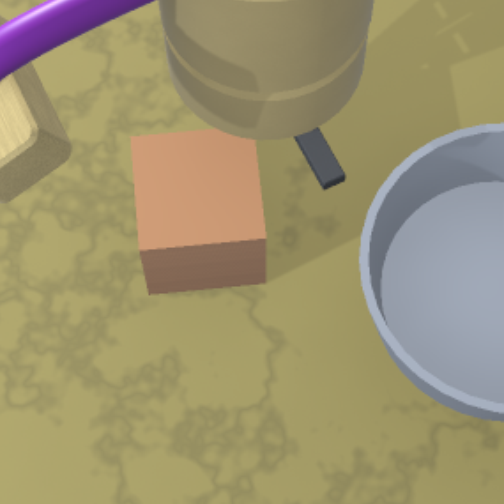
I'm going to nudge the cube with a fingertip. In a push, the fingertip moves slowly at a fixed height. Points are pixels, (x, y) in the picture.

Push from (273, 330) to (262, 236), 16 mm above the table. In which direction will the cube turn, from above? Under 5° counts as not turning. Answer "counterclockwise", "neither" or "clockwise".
counterclockwise
